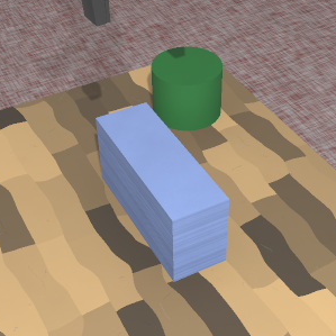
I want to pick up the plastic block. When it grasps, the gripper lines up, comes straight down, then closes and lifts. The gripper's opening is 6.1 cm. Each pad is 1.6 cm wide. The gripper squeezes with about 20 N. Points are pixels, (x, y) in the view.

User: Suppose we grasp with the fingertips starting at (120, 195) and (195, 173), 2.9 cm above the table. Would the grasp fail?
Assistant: No
